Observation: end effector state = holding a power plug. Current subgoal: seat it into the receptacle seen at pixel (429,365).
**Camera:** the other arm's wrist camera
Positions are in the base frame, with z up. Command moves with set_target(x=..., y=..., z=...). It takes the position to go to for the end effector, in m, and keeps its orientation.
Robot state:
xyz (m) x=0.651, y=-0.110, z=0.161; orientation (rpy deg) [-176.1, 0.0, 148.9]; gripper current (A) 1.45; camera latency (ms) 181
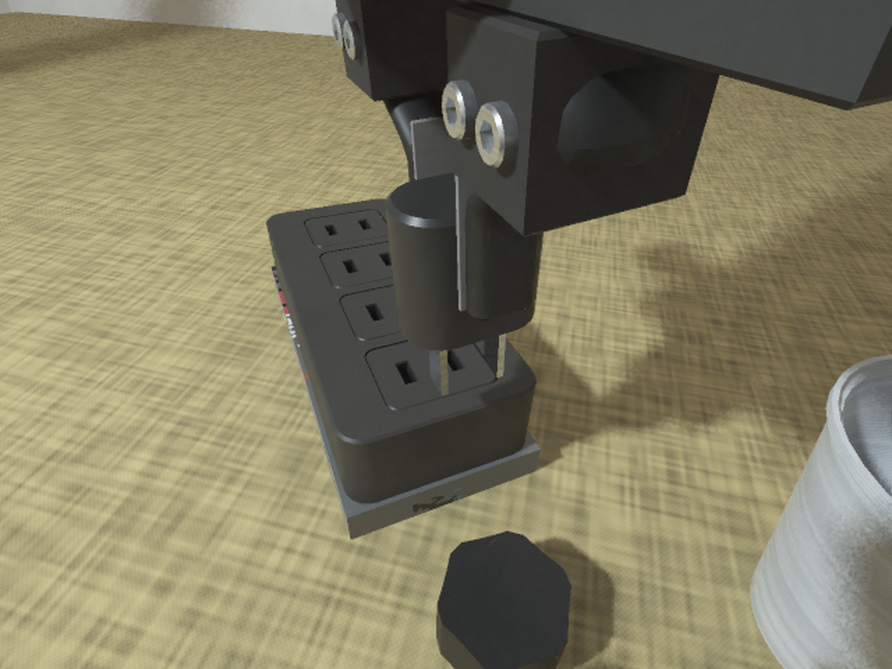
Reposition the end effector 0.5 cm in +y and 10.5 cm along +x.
set_target(x=0.756, y=-0.105, z=0.161)
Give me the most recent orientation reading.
[-176.1, 0.0, 148.9]
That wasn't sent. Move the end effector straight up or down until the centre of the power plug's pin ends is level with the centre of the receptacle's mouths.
set_target(x=0.651, y=-0.110, z=0.149)
